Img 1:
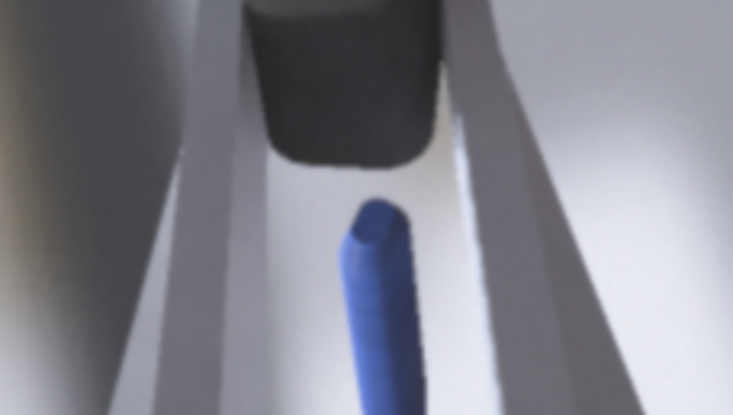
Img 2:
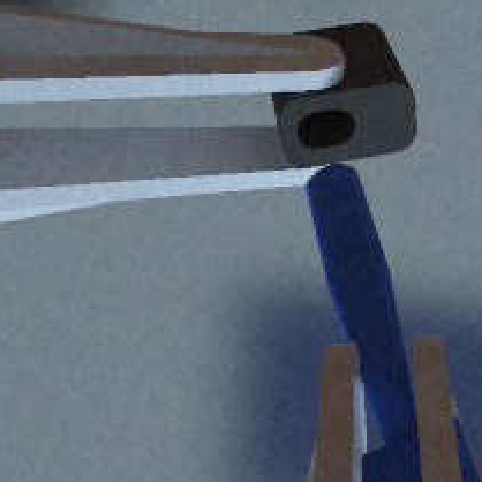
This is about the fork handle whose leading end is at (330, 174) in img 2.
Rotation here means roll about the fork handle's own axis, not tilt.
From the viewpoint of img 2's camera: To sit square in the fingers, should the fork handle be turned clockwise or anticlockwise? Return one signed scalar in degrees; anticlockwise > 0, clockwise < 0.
-14
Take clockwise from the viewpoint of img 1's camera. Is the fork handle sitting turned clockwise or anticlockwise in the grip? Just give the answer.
Clockwise
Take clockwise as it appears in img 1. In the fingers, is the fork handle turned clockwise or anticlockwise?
Clockwise
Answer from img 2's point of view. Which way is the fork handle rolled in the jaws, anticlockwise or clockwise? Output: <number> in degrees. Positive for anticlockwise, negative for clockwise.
14
